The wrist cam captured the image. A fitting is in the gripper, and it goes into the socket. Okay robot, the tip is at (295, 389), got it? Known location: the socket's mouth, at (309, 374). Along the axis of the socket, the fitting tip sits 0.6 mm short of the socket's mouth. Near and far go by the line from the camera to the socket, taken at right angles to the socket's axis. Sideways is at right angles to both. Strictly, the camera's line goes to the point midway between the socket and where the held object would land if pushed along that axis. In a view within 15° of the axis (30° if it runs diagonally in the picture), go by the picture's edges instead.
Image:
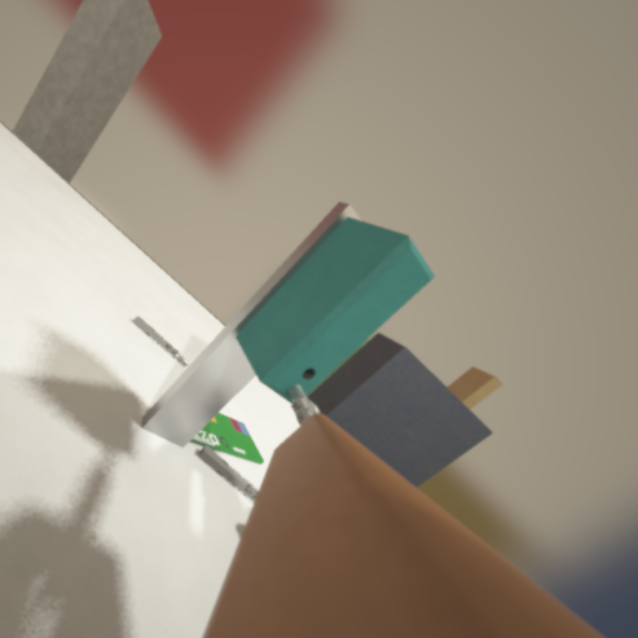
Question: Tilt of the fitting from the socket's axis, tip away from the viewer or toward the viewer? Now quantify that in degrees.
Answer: Away, 14°

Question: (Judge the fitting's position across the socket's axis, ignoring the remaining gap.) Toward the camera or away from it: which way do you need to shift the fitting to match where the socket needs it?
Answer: Toward

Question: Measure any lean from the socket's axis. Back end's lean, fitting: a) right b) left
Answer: b

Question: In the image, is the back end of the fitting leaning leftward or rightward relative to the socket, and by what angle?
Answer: Leftward, 3°

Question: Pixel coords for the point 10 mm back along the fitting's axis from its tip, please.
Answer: (304, 407)

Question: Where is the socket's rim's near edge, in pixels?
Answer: (306, 369)

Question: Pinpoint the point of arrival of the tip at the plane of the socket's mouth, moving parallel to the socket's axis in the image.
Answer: (294, 388)

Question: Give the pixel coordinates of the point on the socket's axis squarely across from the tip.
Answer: (309, 375)

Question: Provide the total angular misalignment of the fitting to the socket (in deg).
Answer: 14°
